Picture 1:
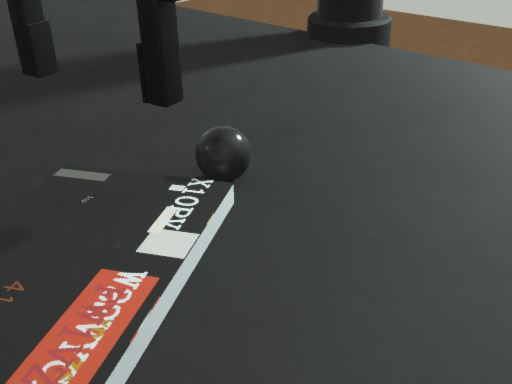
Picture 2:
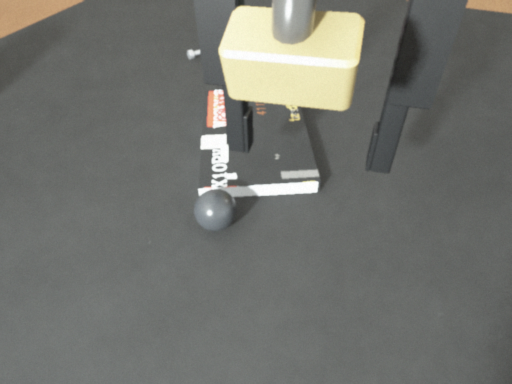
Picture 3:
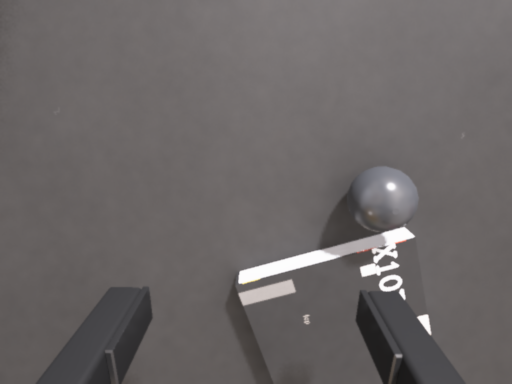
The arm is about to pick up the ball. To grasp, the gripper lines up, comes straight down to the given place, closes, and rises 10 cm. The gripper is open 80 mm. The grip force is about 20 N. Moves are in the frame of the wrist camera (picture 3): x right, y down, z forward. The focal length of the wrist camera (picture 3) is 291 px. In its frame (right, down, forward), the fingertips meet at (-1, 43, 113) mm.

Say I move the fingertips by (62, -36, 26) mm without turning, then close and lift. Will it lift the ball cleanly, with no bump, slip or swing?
Yes
